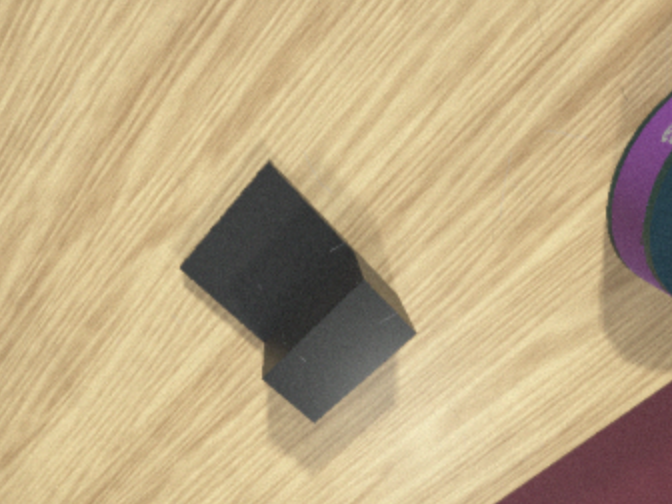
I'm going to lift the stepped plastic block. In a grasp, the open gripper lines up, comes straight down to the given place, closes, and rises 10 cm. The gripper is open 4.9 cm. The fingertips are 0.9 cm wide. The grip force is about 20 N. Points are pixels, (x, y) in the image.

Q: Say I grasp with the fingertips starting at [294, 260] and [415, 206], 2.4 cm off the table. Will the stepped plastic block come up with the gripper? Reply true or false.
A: false
